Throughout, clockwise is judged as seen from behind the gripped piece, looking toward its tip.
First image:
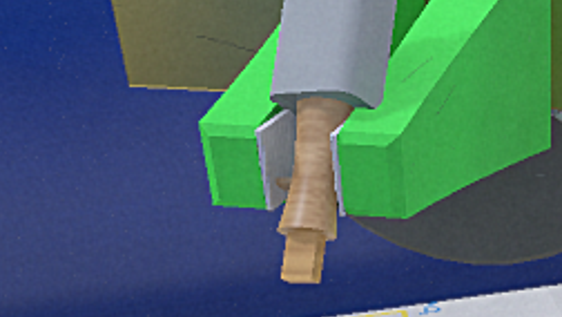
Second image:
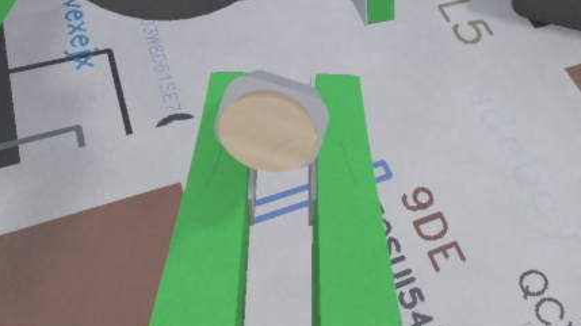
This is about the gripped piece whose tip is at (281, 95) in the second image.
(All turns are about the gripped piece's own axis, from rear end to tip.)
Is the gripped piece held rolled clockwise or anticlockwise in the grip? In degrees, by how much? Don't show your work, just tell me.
16.4° clockwise
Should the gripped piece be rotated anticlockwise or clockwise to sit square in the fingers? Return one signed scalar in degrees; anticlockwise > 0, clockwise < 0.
16.4
